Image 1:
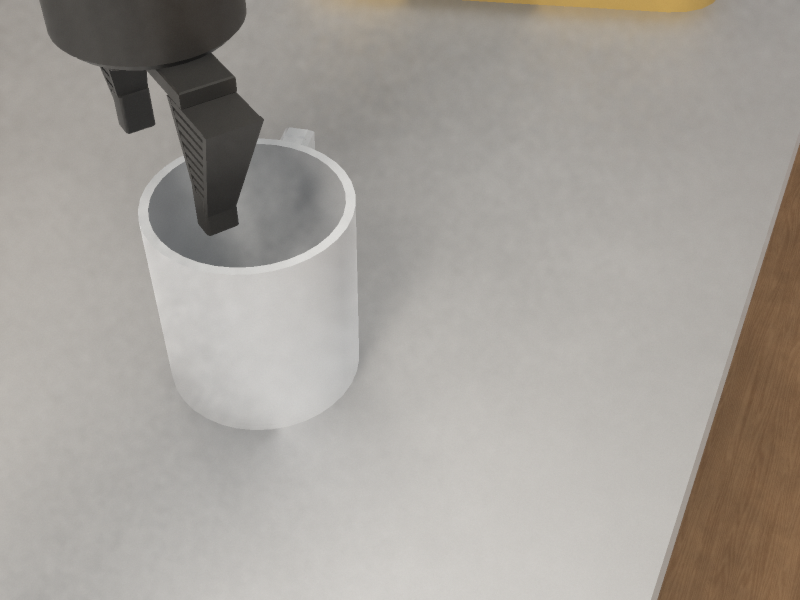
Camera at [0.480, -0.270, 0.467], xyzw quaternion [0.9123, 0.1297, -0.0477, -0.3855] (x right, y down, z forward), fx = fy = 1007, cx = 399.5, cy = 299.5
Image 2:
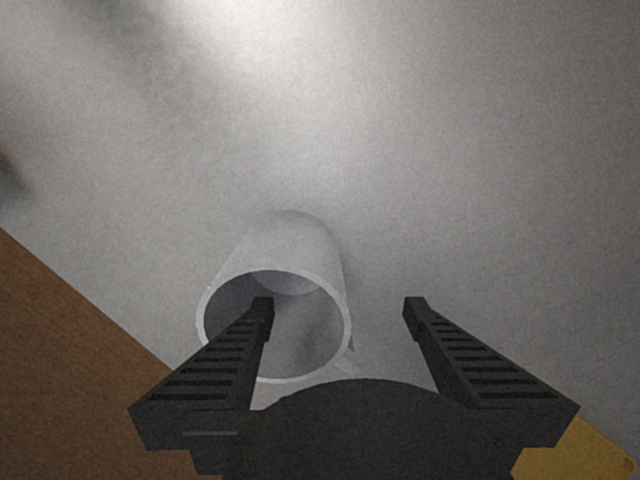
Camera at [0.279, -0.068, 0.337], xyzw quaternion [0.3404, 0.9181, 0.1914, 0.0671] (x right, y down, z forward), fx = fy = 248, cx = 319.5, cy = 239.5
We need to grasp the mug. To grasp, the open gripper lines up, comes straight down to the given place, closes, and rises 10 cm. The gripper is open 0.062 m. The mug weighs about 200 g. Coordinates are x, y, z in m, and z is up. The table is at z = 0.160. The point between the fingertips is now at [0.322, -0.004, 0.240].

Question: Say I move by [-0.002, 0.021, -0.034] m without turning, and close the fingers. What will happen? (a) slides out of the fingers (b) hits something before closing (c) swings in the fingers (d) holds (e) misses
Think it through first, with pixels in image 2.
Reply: Open fingertips: [309, 290] and [406, 290]
Their height above the table: 0.046 m
Way in: clear.
The fingers overlap it by 0.036 m from their tips.
Width at the pads: 0.003 m
Once gripped, the pads press on it head-on.
Weight: about 200 g
Center of mass: [292, 284], 0.032 m horizontally from the middle of where it's gripped
The pads can hold that.
Answer: d

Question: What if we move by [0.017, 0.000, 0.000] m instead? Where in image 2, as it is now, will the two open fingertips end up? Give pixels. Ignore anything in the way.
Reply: [249, 324] and [373, 324]

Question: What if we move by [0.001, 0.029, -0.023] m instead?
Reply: [313, 311] and [415, 311]

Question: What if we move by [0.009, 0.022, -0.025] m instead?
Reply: [295, 310] and [396, 310]

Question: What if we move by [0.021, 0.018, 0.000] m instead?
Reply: [270, 349] and [387, 348]
